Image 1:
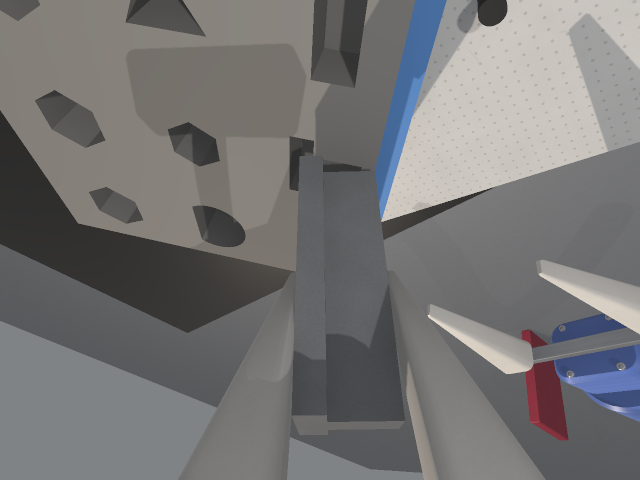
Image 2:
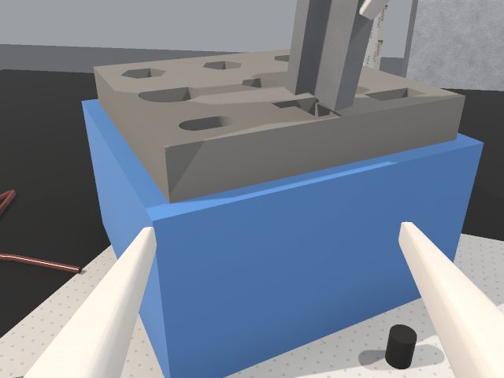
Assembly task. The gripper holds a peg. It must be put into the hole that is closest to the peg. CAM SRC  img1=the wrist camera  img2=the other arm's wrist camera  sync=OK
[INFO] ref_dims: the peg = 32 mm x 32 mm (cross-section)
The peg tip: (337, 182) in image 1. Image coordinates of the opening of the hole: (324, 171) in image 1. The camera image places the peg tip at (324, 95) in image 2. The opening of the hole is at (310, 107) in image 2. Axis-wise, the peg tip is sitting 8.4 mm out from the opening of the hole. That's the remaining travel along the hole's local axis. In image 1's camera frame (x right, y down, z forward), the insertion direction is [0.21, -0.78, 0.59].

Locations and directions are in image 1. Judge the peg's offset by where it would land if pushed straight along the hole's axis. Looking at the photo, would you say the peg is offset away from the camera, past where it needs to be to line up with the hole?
No
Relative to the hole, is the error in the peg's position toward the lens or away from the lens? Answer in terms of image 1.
Toward the lens
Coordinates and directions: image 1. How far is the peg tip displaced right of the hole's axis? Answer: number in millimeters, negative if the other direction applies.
7
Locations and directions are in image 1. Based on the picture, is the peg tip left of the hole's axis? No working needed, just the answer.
No
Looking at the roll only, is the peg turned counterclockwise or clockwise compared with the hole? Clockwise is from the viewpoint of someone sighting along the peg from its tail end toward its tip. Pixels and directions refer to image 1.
Counterclockwise
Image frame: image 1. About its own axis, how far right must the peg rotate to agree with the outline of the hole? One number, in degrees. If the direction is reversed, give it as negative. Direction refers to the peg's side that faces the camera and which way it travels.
5
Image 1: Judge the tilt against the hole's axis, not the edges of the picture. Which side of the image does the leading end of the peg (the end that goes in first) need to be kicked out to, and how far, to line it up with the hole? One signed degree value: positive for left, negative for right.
-13°
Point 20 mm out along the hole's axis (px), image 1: (314, 202)
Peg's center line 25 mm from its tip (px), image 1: (339, 227)
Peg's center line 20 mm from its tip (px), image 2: (331, 61)
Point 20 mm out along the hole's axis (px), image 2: (313, 72)
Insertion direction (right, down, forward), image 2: [0.00, 0.89, 0.46]
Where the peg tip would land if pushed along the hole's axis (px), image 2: (323, 109)
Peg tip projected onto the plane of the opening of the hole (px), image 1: (341, 169)
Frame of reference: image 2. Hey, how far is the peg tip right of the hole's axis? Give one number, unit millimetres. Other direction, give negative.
7
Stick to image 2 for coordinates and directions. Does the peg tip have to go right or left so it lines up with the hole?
Left
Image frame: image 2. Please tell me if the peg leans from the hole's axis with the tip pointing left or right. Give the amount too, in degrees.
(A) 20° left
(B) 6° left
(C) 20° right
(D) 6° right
B
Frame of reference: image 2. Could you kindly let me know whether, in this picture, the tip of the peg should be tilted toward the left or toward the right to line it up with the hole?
The tip should be tilted toward the right.
